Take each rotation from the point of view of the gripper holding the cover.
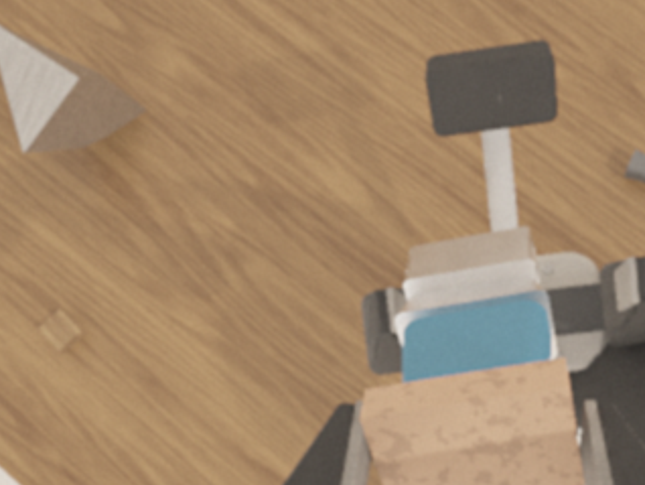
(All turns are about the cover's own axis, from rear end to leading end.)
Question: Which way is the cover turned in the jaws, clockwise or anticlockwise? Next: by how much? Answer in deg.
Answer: Anticlockwise, 11°
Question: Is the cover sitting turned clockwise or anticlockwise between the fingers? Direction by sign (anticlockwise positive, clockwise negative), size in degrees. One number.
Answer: 11
